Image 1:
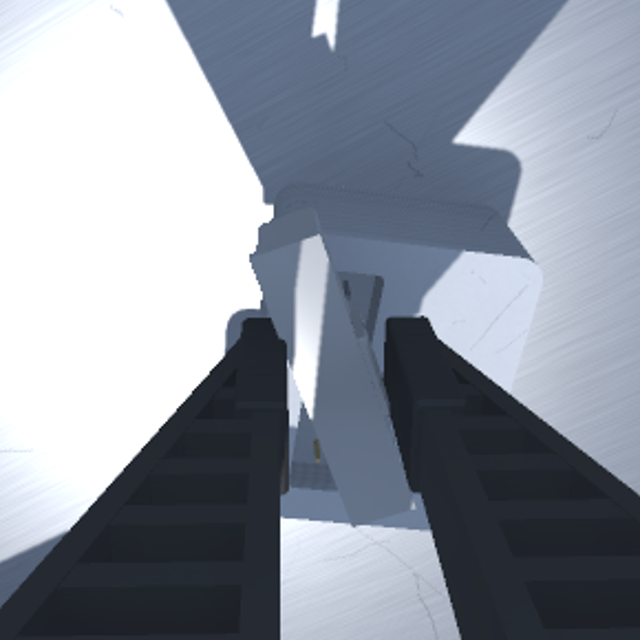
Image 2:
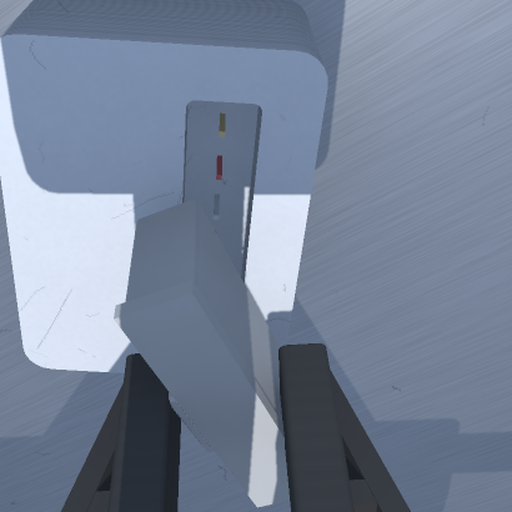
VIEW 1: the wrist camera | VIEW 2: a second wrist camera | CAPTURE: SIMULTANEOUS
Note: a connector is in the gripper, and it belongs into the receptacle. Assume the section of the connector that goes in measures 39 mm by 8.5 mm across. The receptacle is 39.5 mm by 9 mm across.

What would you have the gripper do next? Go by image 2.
Swing the connector's back end 5.6 degrees to the near side, pivoting on its leading end. Turn it 27.1 degrees clockwise, as seen from its back end. Shift the connector 1.9 mm left and 10.1 mm to the near side. Then slide it straight in.
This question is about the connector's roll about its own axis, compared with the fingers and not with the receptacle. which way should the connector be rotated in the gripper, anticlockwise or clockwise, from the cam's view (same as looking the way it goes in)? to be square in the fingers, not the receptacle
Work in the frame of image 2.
clockwise
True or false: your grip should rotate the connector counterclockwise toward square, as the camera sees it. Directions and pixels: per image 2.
False
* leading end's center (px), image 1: [329, 337]
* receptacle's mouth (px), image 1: [333, 388]
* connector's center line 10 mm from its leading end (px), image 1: [333, 365]
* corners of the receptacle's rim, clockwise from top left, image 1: [324, 269], [385, 276], [341, 492], [287, 487]
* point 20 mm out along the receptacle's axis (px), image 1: [344, 468]
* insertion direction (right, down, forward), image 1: [-0.03, -0.45, 0.89]
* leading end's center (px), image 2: [227, 311]
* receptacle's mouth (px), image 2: [214, 242]
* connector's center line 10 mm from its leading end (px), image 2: [228, 367]
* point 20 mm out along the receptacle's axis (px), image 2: [211, 344]
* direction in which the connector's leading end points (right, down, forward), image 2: [0.01, -0.64, 0.77]
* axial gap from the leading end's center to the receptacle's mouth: 2.1 mm
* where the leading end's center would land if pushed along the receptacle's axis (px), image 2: [227, 302]
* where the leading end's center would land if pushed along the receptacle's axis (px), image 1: [328, 330]
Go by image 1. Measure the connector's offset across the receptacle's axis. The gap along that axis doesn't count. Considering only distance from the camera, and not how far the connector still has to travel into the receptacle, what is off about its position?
It is too close to the camera
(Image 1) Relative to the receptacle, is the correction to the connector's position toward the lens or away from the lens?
Away from the lens
